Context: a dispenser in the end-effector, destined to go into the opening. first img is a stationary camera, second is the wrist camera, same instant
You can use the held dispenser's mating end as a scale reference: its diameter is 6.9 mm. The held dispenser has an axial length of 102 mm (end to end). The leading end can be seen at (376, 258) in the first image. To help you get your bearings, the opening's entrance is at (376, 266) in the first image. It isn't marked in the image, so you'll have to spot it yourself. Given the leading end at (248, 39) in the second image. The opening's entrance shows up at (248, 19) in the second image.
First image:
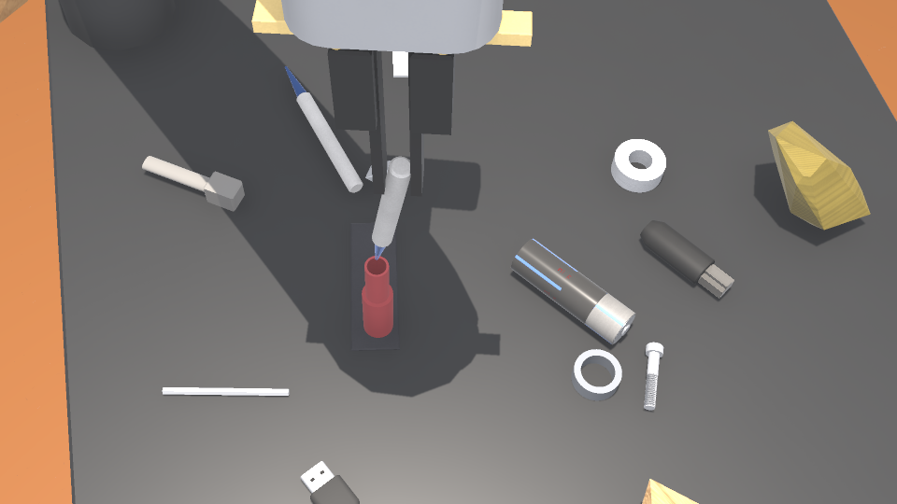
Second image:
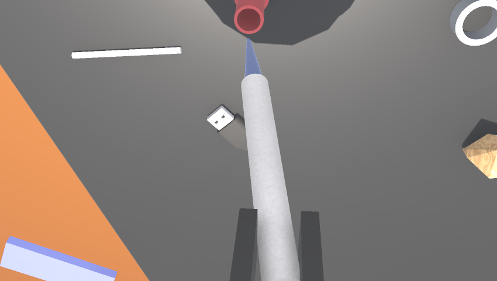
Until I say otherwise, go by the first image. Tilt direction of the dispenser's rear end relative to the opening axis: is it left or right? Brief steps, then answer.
Leading end at (376, 258)
50 mm back along its center line: (387, 218)
If it were straight, that would be at (374, 199)
The difference has a component of 11.8 px right
At about 2.32 px/mm, that's 11.8 / 2.32 = 5.1 mm
Its rear end leans asin(5.1 / 50) = 6° that way, so its leading end points left
=> right
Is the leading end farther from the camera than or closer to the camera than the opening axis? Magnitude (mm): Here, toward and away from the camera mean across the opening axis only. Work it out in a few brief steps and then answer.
The first image: leading end at (376, 258), opening at (376, 266)
The second image: leading end at (248, 39), opening at (248, 19)
Let g be the gap along the axis, d the offset away from the first image's camera, and s the offset to the right in the first image
s ≈ 0.0 mm
In the first image it looks 3.6 mm out along the axis: 0.5 g + 0.86 d = 3.6
In the second image it looks 7.2 mm out along the axis: 0.36 g - 0.9 d - 0.23 s = 7.2
Solving: g = 12.4 mm, d = -3.0 mm
=> closer, 3.0 mm
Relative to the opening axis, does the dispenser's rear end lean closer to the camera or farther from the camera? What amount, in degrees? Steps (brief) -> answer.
Leading end at (376, 258)
50 mm back along its center line: (387, 218)
If it were straight, that would be at (374, 199)
The difference has a component of 17.5 px closer to the camera
At about 1.93 px/mm, that's 17.5 / 1.93 = 9.1 mm
Its rear end leans asin(9.1 / 50) = 10° that way, so its leading end points farther from the camera
=> closer, 10 deg
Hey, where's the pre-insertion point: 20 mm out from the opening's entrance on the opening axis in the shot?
(376, 244)
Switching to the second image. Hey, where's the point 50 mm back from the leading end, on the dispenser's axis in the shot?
(260, 130)
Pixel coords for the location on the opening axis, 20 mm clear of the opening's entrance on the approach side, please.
(246, 40)
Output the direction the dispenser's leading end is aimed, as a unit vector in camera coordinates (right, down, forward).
[-0.08, -0.71, 0.70]
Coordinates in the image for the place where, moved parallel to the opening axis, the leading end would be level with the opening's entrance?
(249, 27)
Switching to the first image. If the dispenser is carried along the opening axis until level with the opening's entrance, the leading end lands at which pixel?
(376, 271)
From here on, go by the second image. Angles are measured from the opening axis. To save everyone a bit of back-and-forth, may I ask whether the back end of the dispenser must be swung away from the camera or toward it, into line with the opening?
Toward
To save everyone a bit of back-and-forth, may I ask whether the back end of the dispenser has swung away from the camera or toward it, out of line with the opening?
Away
